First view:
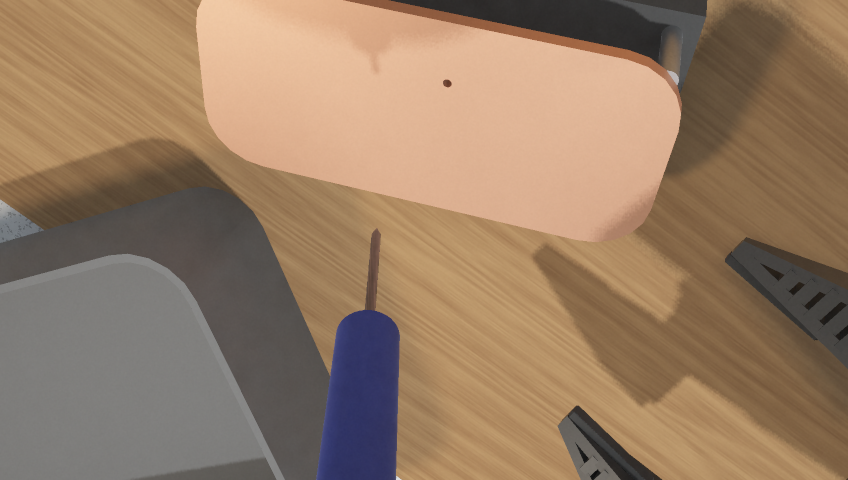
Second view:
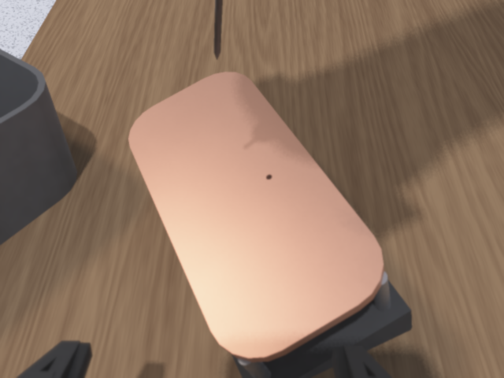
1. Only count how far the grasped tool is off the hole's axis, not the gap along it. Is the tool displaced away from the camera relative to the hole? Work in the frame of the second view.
Yes
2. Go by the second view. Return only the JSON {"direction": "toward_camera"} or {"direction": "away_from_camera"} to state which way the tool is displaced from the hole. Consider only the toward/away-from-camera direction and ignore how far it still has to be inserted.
{"direction": "away_from_camera"}
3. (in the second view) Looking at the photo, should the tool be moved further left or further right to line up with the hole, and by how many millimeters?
Further right, 1.1 mm
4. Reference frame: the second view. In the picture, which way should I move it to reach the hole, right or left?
right
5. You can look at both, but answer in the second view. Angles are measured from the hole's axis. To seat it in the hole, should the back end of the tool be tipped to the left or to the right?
left
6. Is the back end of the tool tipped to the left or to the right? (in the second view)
right
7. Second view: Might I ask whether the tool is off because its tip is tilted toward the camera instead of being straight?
No
